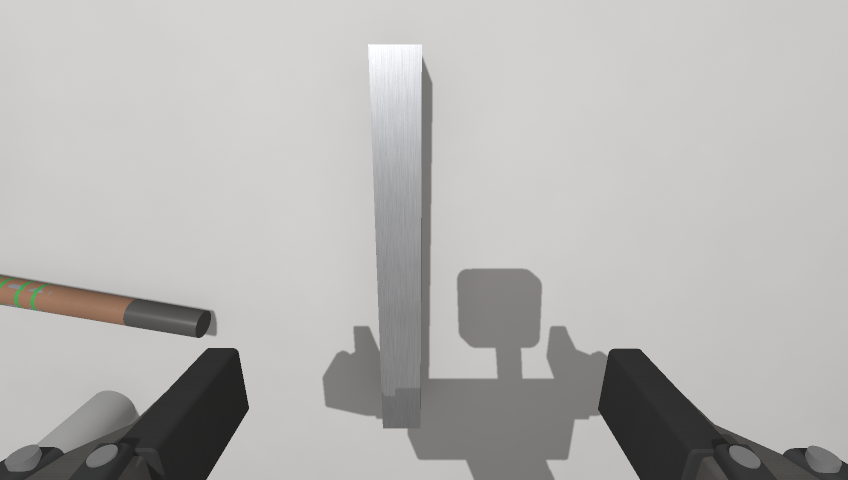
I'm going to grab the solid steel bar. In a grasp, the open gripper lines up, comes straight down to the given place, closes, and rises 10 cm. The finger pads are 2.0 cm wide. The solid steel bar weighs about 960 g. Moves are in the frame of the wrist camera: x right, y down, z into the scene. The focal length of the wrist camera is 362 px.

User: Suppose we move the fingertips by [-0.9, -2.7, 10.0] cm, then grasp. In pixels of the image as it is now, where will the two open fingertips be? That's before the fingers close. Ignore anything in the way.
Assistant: [315, 265] and [500, 266]

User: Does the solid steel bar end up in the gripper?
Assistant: Yes.
